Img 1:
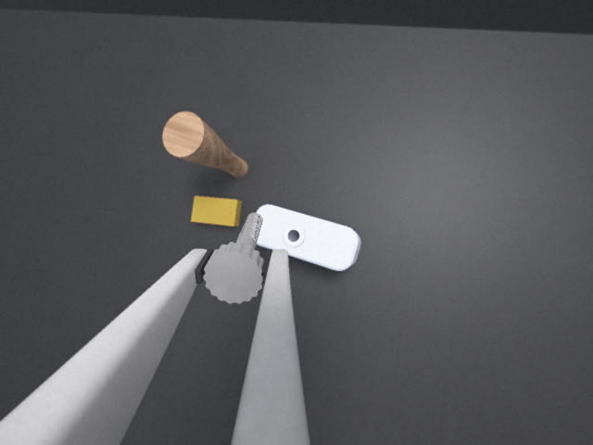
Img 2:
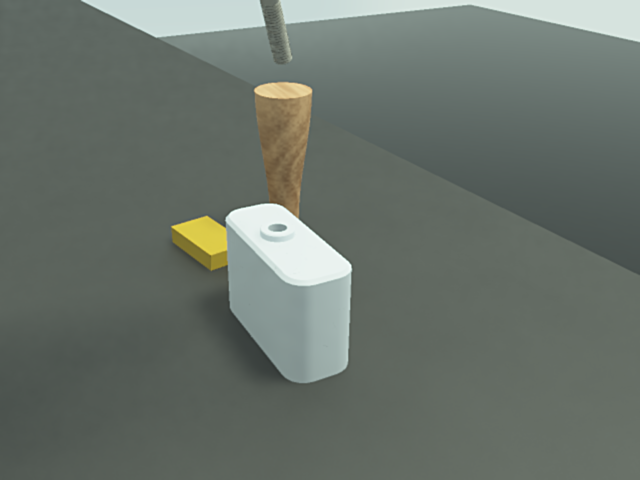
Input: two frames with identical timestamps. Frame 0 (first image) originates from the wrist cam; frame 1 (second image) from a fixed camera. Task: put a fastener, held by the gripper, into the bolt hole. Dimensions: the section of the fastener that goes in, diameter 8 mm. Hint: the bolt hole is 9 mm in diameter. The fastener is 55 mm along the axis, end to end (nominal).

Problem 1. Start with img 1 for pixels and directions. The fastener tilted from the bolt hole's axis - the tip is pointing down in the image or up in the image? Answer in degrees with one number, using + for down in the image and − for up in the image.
-25.1
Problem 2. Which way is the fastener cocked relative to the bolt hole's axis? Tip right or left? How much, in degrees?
12.5° left
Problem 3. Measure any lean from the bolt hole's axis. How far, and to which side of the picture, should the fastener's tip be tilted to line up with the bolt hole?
12.5° to the right
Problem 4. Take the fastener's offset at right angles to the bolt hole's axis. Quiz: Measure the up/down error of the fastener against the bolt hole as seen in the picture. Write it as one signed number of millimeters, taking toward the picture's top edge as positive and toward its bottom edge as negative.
+4 mm
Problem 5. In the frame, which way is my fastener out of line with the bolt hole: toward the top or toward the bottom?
top
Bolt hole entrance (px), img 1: (293, 235)
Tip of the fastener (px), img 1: (254, 220)
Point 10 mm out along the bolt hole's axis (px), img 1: (289, 235)
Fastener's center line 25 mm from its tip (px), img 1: (247, 240)
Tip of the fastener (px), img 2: (282, 58)
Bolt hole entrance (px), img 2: (277, 227)
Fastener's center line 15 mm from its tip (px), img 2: (276, 29)
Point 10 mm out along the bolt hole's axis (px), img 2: (277, 207)
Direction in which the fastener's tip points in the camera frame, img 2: [0.12, 0.57, 0.81]
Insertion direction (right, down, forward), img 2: [-0.02, 0.89, 0.46]
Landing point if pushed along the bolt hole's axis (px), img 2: (284, 224)
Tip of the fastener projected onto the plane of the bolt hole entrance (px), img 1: (293, 229)
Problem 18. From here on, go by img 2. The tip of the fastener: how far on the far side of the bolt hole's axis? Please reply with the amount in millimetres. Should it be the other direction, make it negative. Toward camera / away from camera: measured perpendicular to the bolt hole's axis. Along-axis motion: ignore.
3
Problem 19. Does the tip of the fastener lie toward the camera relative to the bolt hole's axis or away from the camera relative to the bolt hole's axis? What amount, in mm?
3 mm away
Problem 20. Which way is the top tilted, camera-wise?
Toward the camera.
